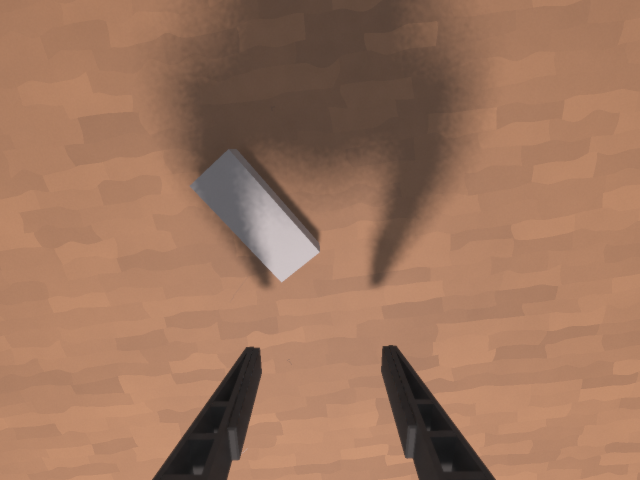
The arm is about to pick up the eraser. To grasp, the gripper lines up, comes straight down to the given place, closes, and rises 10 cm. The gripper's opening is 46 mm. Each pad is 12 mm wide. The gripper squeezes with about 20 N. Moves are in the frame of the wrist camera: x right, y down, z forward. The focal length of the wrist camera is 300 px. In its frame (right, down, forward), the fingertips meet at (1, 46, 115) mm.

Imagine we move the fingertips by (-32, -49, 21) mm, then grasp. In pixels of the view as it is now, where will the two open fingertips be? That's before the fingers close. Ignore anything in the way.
(199, 232) and (300, 231)

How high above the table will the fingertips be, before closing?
3 mm

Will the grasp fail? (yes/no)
yes
